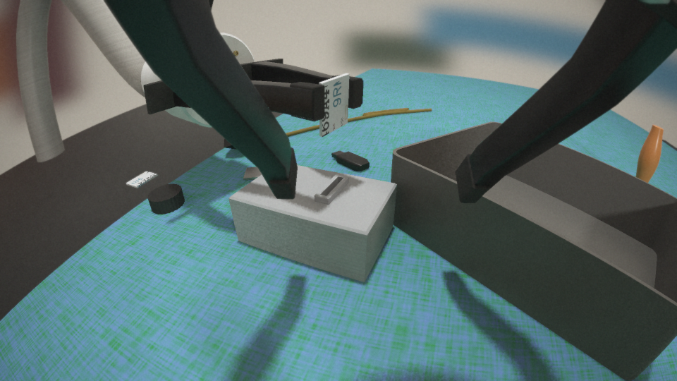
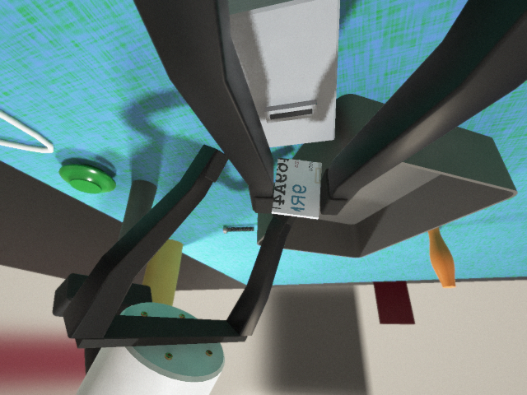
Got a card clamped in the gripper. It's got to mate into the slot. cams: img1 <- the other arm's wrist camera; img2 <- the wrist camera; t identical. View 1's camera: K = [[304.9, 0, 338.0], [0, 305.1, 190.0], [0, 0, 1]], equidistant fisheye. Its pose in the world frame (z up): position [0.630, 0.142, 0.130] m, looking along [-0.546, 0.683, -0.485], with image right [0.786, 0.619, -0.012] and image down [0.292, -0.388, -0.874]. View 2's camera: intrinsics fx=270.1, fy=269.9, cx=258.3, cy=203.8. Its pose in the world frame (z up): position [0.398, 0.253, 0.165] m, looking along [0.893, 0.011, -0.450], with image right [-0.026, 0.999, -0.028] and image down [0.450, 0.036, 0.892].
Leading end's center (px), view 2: x=299, y=160
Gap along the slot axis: 36 mm
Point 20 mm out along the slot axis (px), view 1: x=331, y=156
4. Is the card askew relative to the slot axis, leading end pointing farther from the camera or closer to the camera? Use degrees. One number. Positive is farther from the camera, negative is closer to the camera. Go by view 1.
8.8
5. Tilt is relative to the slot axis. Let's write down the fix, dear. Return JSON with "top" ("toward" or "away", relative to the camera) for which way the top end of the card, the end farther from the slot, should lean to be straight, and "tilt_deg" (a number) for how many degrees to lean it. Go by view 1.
{"top": "away", "tilt_deg": 8.8}
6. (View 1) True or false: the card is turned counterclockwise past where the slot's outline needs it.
False
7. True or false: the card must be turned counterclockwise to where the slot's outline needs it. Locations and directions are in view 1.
True
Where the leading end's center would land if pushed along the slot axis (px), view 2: x=297, y=113
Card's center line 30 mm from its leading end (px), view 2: x=295, y=212
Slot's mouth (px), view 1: x=332, y=185
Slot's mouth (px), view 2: x=290, y=114
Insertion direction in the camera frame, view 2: [0.03, -0.89, 0.45]
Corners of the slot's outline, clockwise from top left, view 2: x=269, y=114, x=312, y=108, x=312, y=113, x=270, y=119
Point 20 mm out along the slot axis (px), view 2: x=291, y=139
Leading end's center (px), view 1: x=334, y=129
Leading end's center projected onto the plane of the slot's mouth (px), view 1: x=335, y=182
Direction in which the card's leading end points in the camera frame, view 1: [-0.02, 0.79, 0.61]
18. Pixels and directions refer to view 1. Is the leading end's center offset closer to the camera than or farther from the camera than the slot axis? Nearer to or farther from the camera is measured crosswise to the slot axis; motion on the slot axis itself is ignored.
Farther
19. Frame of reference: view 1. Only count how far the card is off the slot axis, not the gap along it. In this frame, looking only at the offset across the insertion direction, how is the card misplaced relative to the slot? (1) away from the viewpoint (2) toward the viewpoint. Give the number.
1
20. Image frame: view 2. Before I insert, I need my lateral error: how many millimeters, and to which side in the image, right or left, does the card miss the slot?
4 mm, right
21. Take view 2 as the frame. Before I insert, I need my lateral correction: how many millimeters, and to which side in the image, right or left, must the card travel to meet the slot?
4 mm, left
